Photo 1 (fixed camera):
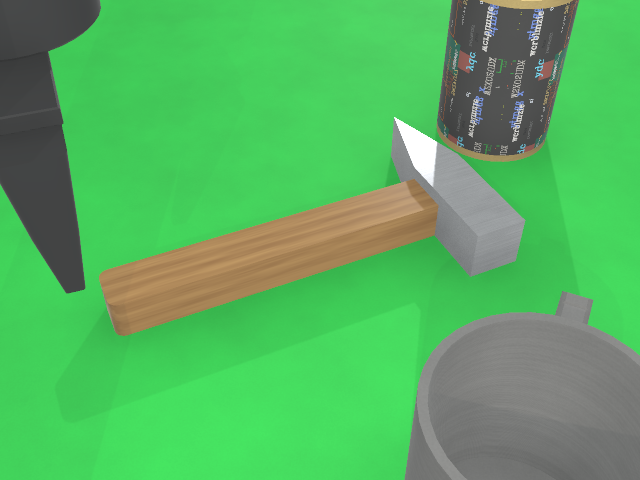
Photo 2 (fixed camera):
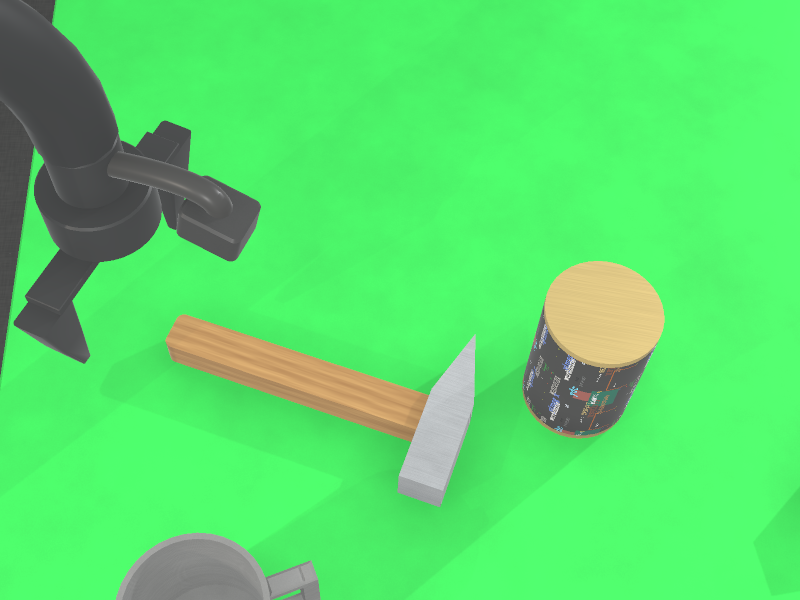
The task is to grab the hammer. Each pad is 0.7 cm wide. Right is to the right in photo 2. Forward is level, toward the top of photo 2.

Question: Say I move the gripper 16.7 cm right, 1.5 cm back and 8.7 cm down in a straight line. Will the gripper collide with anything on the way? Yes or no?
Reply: No
